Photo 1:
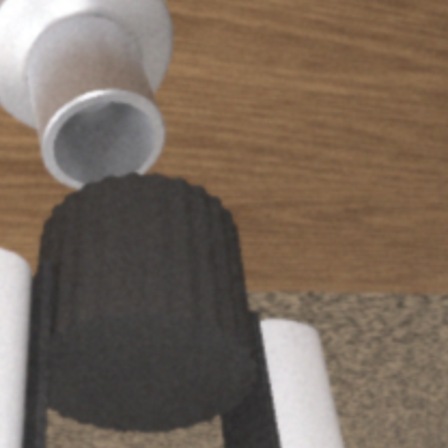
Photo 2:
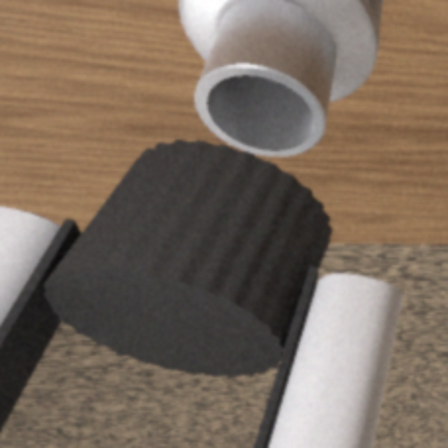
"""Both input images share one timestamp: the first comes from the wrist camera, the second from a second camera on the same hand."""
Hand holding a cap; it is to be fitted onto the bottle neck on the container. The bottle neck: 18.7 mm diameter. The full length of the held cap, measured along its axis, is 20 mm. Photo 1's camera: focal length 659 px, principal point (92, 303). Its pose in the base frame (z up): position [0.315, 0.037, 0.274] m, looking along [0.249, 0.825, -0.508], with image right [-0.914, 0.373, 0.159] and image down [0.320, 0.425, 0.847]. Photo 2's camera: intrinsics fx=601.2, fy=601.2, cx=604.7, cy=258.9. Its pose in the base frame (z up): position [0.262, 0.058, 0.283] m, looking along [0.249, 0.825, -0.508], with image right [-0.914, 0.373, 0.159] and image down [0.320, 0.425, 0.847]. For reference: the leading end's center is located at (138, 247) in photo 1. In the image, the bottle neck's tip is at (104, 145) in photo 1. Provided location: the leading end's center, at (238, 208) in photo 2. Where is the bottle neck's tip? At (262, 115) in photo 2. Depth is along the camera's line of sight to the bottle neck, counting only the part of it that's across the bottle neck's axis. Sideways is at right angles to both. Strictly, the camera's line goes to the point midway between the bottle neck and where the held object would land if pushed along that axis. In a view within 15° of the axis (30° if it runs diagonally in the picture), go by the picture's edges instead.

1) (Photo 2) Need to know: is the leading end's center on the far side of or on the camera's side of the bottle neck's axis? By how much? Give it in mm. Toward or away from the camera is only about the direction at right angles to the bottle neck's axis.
Camera's side, 1 mm
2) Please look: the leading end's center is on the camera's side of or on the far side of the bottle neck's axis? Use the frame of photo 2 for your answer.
Camera's side
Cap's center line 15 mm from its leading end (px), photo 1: (139, 345)
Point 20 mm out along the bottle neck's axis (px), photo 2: (238, 205)
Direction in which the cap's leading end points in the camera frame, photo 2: [0.03, -0.79, 0.61]
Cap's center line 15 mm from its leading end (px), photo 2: (189, 297)
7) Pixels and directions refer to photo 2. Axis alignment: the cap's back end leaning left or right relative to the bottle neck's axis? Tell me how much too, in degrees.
Left, 10 degrees
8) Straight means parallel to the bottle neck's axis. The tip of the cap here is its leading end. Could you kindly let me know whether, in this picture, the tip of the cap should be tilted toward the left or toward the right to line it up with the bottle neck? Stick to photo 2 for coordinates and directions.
The tip should be tilted toward the left.
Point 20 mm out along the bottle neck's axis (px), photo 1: (132, 245)
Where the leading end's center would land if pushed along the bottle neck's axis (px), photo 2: (263, 111)
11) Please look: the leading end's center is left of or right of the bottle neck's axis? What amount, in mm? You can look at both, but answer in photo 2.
0 mm
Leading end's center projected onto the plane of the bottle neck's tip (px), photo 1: (108, 141)
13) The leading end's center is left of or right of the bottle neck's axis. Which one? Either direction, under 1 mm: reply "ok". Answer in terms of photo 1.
ok
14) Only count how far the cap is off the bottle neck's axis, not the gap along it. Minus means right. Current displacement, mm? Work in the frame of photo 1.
-1 mm
